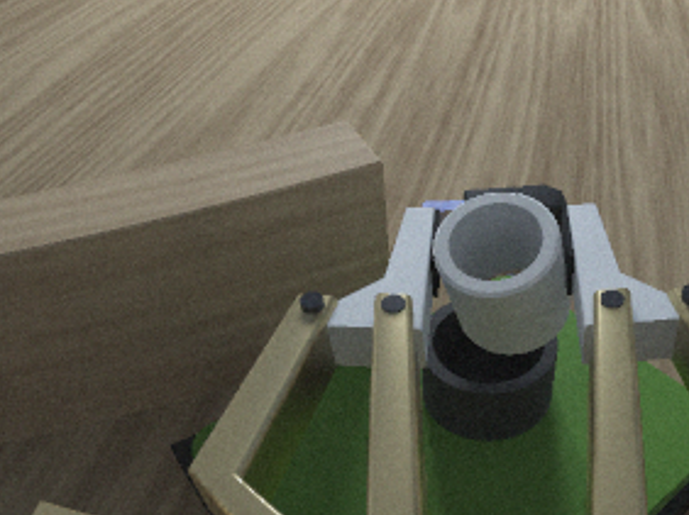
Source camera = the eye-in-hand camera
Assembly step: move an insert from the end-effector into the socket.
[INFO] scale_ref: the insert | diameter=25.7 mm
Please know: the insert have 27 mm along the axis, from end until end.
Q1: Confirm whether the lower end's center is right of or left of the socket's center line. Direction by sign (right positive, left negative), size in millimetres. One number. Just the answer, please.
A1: 5.4

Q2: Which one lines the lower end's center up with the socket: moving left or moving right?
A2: Left

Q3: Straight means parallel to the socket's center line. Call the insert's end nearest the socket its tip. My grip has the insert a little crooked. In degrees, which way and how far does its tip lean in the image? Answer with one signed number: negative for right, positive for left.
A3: -10°

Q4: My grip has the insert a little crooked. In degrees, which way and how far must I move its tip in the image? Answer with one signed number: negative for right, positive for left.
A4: 10°

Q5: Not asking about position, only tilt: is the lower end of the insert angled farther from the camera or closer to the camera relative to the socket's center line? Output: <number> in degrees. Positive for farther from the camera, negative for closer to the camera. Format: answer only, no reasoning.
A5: 16

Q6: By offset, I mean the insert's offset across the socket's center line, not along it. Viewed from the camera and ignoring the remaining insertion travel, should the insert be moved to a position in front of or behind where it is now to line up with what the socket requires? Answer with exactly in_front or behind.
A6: in_front
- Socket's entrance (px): (488, 341)
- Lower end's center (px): (513, 304)
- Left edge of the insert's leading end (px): (458, 306)
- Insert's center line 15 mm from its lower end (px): (504, 271)
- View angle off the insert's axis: 30 degrees
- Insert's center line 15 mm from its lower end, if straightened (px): (516, 256)
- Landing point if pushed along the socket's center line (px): (512, 332)
